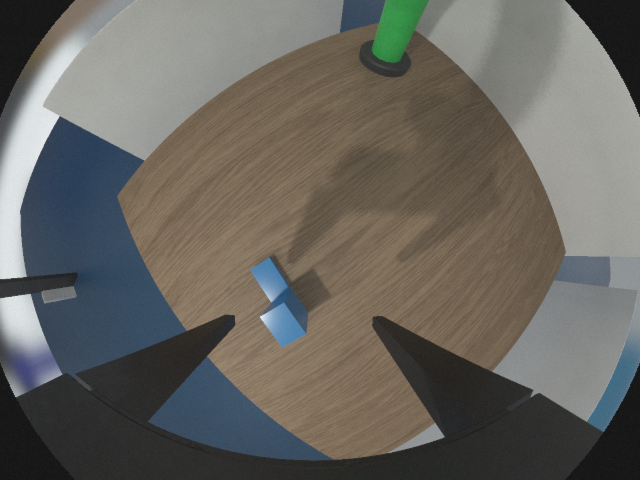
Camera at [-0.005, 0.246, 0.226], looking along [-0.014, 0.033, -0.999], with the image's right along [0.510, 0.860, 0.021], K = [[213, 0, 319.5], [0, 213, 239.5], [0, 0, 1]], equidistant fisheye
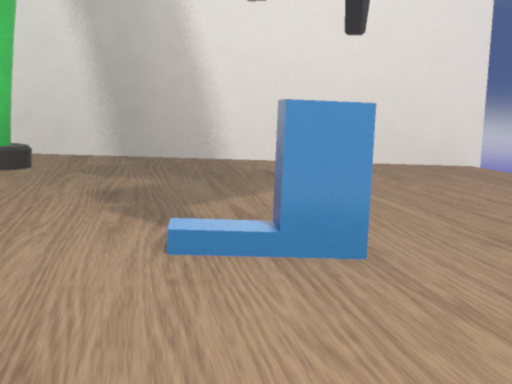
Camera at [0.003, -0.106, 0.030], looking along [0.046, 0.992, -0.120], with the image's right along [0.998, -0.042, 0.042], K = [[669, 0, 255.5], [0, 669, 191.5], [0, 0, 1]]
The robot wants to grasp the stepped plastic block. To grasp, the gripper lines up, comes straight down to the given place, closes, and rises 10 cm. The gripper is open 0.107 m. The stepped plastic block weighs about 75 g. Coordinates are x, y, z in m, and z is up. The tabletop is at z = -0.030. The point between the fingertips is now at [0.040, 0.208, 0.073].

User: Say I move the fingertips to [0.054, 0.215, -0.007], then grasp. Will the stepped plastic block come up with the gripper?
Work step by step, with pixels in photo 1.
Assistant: Open fingertips: [271, 304] and [365, 304]
Their height above the table: 0.023 m
Way in: a finger hits the stepped plastic block at [262, 319].
Answer: No
